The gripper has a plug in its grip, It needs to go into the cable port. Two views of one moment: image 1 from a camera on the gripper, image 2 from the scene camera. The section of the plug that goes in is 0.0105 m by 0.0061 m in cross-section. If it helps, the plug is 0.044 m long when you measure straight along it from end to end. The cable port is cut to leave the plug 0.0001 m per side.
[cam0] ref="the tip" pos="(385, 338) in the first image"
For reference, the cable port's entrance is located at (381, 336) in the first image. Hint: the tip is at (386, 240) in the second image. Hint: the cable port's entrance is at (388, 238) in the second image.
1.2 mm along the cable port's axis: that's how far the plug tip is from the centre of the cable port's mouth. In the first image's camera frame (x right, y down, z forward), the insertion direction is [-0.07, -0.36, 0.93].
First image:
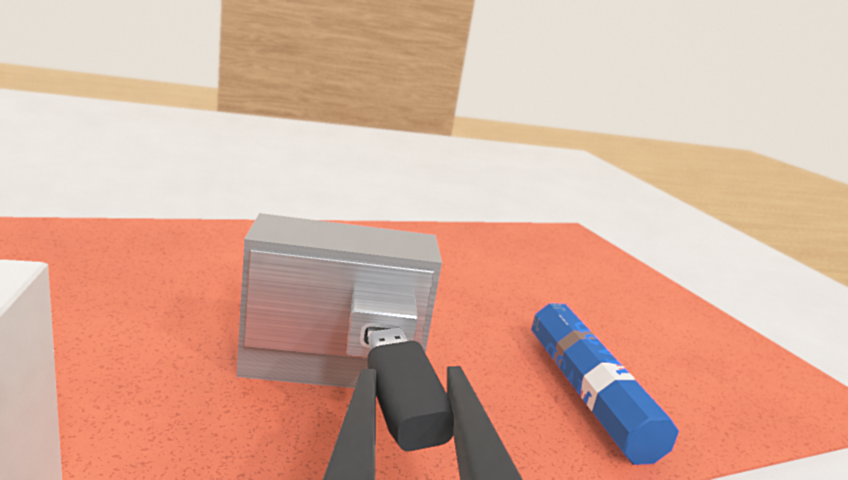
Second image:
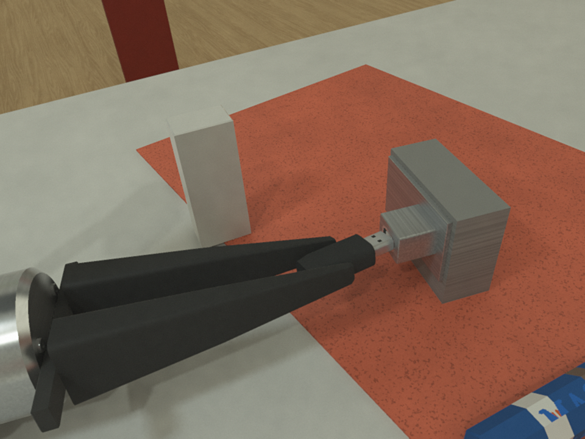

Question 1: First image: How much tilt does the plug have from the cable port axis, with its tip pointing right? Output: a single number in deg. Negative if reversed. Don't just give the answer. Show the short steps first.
Tip at (385, 338)
30 mm back along its center line: (411, 397)
If it were straight, that would be at (386, 398)
The difference has a component of 25.1 px right
At about 3.92 px/mm, that's 25.1 / 3.92 = 6.4 mm
Its tail end leans asin(6.4 / 30) = 12° that way, so its tip points left
Answer: -12
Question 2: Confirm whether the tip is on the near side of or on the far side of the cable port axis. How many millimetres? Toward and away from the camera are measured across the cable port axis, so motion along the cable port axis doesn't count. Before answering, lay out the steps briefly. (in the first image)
The first image: tip at (385, 338), cable port at (381, 336)
The second image: tip at (386, 240), cable port at (388, 238)
Let g be the gap along the axis, d the offset away from the first image's camera, and s the offset to the right in the first image
s ≈ 1.2 mm
In the first image it looks 0.4 mm out along the axis: 0.51 g + 0.86 d - 0.01 s = 0.4
In the second image it looks 0.8 mm out along the axis: 0.94 g + 0.21 d - 0.28 s = 0.8
Solving: g = 1.3 mm, d = -0.3 mm
Answer: near side, 0.3 mm
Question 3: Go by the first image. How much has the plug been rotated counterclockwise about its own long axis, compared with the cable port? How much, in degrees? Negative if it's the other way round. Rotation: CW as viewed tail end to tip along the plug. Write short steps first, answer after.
Across its tip, its midline runs from (368, 340) to (402, 335)
Matched to the cable port, that would run from (368, 338) to (402, 337)
So it's rolled about 9° counterclockwise
Answer: 9
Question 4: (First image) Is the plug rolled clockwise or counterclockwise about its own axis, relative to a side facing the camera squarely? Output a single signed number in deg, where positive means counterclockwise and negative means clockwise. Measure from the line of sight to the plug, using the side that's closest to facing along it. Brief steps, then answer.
Across its tip, its midline runs from (368, 340) to (402, 335)
Square to the camera, that would run from (369, 345) to (401, 330)
So it's rolled about 19° clockwise
Answer: -19
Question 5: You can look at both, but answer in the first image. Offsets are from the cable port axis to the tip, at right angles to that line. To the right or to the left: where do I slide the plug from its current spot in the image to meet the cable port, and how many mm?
To the left, 1.2 mm
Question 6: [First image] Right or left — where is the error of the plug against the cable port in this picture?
Right
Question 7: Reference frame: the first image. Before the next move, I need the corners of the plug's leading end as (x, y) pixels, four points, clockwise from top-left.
(368, 331), (402, 326), (402, 344), (368, 349)
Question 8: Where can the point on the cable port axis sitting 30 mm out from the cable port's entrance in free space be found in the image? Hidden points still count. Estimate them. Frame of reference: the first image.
(381, 396)
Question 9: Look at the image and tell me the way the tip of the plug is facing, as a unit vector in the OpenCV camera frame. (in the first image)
[-0.28, -0.36, 0.89]
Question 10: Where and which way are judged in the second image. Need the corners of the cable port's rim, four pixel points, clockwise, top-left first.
(383, 226), (393, 240), (393, 251), (383, 236)
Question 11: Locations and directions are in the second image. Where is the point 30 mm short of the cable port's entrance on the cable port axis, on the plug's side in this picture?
(326, 254)
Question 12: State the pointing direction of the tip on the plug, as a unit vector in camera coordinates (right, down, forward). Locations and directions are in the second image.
[0.88, -0.33, 0.35]
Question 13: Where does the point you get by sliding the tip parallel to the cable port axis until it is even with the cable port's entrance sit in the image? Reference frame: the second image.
(389, 239)
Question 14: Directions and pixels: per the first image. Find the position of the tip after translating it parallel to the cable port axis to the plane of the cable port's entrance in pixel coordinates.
(385, 335)
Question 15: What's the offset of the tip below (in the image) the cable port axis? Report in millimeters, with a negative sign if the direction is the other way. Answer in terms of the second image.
0.5
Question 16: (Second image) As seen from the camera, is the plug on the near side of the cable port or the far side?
near
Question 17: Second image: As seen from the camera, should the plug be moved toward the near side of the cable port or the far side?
far
